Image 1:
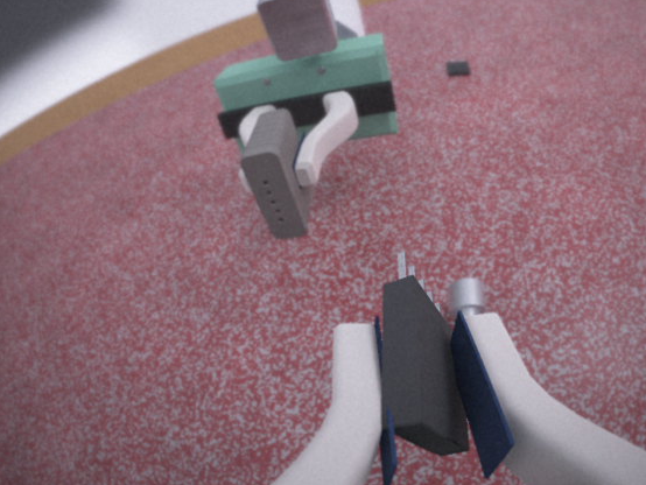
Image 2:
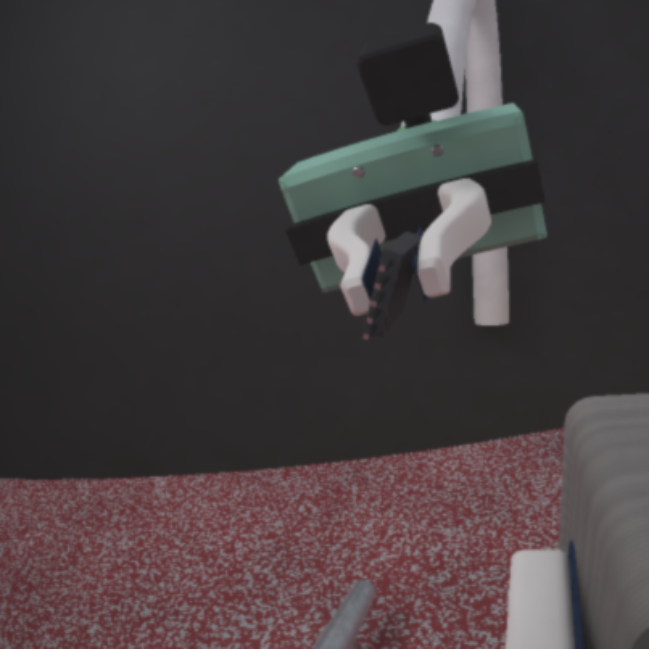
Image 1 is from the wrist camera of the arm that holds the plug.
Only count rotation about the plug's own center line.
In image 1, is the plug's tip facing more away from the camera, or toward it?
Away
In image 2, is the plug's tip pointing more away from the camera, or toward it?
Toward
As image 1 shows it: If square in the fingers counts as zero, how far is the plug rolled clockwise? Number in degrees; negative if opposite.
-31
